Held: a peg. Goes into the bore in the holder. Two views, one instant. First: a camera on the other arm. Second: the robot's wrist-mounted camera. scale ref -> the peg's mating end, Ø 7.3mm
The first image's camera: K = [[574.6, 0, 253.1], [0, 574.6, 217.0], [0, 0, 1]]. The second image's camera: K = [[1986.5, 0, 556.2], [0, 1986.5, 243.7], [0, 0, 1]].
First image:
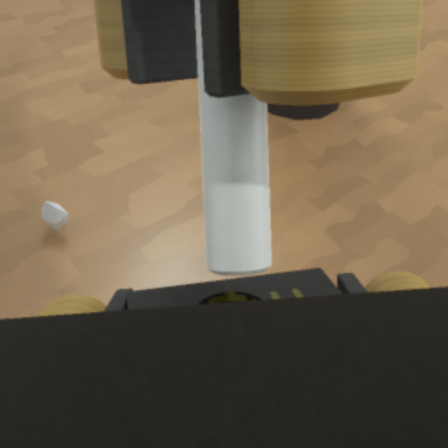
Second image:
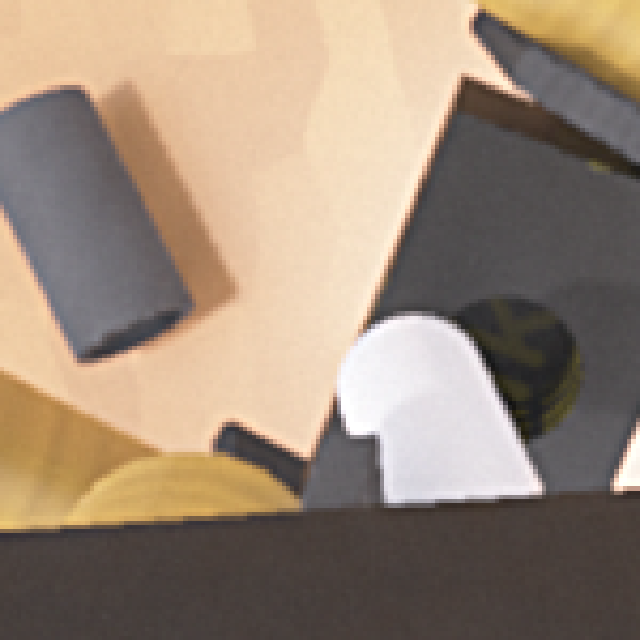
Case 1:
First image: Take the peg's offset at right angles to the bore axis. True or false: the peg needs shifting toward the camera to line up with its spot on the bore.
False

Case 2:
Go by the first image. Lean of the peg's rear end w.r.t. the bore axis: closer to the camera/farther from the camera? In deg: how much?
farther, 14°

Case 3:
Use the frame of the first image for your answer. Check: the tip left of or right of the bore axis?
right

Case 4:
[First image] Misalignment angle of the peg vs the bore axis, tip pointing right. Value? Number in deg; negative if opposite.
0

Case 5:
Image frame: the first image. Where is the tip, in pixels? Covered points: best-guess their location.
[238, 270]

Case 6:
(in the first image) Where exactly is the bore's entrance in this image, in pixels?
[230, 307]

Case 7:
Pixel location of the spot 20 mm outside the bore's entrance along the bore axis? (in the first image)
[224, 149]

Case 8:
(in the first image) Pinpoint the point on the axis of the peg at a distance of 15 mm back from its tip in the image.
[234, 134]

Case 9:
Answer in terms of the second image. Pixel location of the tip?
[409, 378]

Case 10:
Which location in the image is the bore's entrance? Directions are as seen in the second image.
[504, 371]

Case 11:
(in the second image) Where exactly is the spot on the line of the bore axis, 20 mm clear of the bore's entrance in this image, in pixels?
[503, 491]

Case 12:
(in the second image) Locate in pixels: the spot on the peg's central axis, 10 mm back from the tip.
[441, 462]

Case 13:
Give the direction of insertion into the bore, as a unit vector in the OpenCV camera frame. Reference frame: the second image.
[-0.02, -0.21, 0.98]

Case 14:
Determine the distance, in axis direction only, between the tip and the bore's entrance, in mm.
7.4 mm

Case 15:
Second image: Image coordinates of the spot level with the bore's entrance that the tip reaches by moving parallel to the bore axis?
[416, 341]

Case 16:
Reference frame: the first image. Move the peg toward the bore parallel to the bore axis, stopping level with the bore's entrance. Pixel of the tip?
[241, 328]

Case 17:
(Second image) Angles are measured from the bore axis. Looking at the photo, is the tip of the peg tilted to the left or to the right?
To the left.

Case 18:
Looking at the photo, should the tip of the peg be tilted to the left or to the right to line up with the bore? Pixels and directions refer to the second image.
To the right.

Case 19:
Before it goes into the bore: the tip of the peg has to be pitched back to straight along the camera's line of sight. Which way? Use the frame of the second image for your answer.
Away from the lens

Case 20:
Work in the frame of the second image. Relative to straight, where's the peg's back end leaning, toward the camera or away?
It's leaning away from the camera.

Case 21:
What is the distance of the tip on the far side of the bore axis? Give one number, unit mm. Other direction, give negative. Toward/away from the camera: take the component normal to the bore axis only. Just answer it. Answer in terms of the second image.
-1.2

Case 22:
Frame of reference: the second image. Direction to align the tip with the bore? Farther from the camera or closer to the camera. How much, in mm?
farther, 1.2 mm
